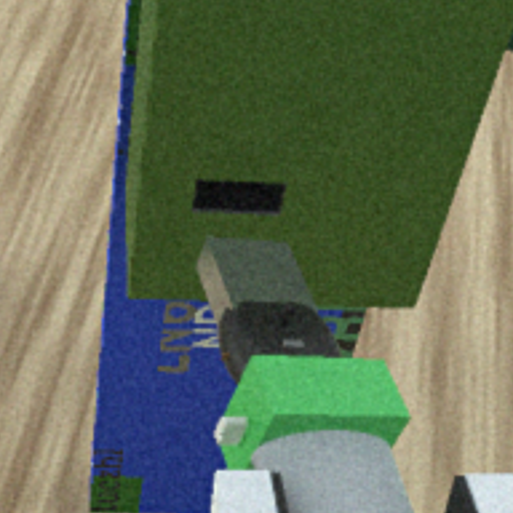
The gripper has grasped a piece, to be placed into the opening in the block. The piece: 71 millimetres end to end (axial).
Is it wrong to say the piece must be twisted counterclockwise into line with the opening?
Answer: No

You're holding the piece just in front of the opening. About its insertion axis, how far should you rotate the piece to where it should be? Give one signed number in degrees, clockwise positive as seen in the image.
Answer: -11°

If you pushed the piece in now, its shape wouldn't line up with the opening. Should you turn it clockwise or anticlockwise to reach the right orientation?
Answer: Turn it anticlockwise.

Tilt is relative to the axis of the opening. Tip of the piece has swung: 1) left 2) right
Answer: 1

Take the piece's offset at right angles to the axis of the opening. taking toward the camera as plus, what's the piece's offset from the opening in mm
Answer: +1.6 mm

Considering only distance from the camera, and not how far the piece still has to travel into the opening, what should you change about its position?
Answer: Move it farther from the camera

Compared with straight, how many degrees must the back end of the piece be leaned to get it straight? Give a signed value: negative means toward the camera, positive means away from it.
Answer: -2°
